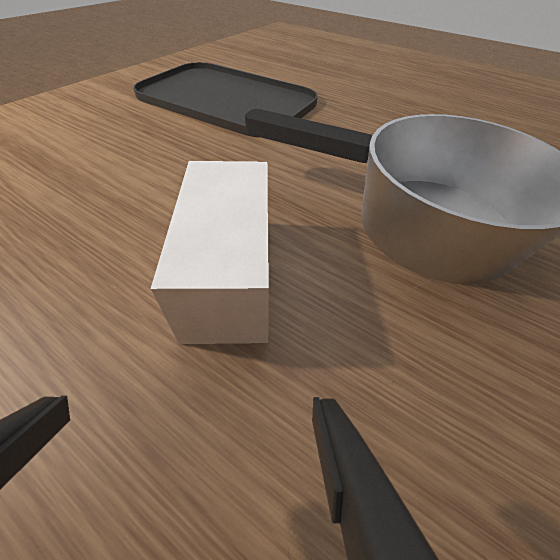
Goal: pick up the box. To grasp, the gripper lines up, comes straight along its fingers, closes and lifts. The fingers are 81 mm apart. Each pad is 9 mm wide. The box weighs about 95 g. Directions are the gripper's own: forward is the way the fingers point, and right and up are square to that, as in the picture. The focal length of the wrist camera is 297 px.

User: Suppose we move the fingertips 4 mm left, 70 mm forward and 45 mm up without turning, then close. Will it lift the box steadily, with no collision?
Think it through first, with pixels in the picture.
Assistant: Open fingertips: [140, 250] and [291, 253]
Their height above the table: 58 mm
Way in: clear.
The fingers overlap it by 7 mm from their tips.
Width at the pads: 56 mm
Once gripped, the pads press on it head-on.
Weight: about 95 g
Center of mass: [226, 246]
The pads can hold that.
Answer: Yes

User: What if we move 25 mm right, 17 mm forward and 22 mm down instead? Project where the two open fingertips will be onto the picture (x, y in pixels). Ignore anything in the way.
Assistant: [166, 431] and [365, 431]

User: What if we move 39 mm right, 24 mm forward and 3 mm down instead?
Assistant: [205, 378] and [396, 379]

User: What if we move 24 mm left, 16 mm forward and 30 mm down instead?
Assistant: [46, 448] and [246, 448]

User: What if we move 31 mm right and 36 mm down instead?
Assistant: [169, 497] and [392, 497]
